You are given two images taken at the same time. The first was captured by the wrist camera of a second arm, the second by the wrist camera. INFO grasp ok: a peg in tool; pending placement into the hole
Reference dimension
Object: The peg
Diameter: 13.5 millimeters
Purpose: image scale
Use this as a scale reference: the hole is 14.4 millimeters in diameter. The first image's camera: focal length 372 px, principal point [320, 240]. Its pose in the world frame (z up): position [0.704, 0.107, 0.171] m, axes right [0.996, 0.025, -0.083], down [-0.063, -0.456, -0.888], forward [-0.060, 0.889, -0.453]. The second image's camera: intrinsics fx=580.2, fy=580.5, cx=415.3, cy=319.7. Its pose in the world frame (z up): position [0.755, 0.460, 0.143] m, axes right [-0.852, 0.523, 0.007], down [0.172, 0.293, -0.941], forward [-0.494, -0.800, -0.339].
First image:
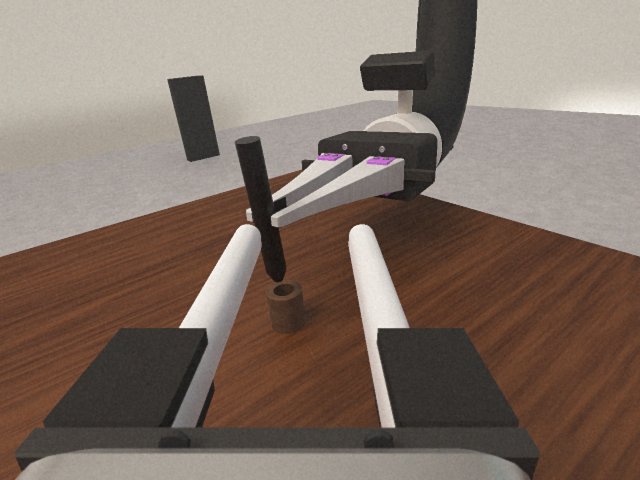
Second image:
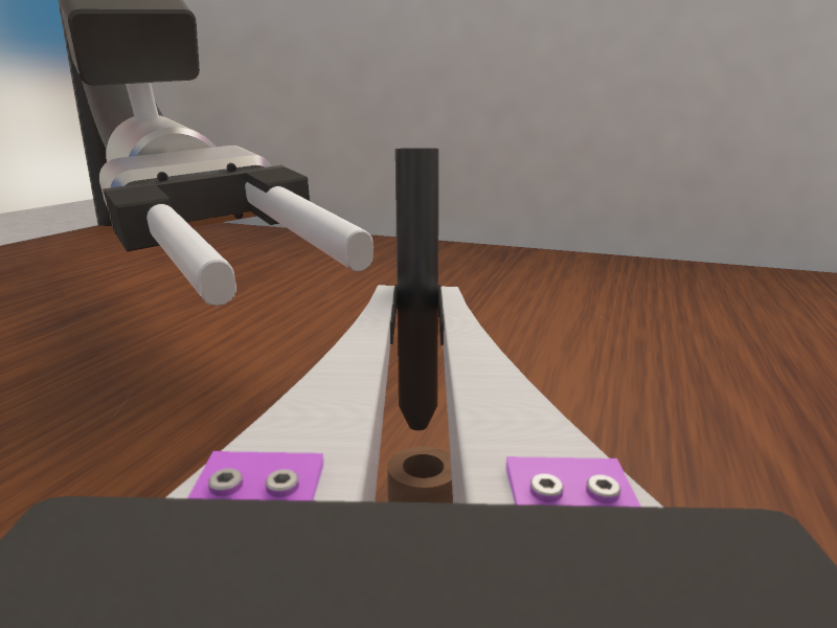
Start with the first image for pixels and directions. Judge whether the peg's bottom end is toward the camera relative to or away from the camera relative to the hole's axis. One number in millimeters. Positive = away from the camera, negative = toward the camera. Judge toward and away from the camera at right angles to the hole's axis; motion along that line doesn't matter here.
-5.3
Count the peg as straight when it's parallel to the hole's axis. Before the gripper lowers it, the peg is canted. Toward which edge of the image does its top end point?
Left
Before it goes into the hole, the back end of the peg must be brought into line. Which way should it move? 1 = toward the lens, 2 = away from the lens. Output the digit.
2
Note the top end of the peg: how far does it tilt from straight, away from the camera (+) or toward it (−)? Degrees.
-4°
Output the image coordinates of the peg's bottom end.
[278, 279]
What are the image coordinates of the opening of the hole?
[283, 289]
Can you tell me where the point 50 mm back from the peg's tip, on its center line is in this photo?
[263, 211]
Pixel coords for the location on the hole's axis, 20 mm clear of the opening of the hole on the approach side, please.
[280, 264]
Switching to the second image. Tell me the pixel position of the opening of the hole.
[423, 465]
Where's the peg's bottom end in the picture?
[418, 426]
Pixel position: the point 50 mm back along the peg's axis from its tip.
[417, 284]
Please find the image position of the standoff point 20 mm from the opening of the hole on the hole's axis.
[424, 414]
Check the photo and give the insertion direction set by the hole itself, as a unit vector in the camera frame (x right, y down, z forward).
[-0.01, 0.94, 0.34]
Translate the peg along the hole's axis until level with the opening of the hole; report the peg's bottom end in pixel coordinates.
[417, 456]
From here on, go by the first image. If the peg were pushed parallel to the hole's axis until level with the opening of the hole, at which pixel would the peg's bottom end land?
[281, 294]
